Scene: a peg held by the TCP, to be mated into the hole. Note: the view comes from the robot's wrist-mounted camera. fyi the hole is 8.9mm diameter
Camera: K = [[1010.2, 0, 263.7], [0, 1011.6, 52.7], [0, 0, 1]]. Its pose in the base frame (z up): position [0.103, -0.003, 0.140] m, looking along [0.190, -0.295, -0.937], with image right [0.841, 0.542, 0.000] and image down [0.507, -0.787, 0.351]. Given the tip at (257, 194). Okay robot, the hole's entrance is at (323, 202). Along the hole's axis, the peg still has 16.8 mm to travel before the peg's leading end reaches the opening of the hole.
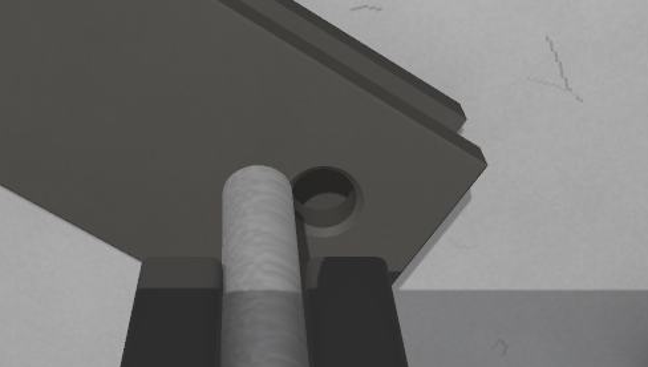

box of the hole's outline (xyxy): [290, 172, 357, 231]
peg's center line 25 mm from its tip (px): (264, 353)
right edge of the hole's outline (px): (357, 200)
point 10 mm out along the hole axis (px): (328, 241)
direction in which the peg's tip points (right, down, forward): [-0.03, -0.46, 0.89]
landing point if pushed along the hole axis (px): (258, 131)
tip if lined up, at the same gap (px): (331, 272)
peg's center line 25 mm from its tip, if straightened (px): (255, 327)
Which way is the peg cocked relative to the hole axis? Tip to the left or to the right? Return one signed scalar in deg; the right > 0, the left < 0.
-1
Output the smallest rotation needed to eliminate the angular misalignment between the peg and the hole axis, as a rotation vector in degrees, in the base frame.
[-5, -5, 0]
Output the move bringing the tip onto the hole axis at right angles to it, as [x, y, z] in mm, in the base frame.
[12.8, -3.9, 0.0]
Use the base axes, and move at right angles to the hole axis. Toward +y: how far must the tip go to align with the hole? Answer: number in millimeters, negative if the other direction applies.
-3.9
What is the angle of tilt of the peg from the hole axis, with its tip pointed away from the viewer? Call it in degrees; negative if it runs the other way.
-7
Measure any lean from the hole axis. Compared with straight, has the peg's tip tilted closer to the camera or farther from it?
Closer to the camera.
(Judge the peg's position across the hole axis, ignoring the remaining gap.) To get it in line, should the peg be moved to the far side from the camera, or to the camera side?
To the far side from the camera, 10.7 mm.
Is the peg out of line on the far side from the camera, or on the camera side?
On the camera side, 10.7 mm.
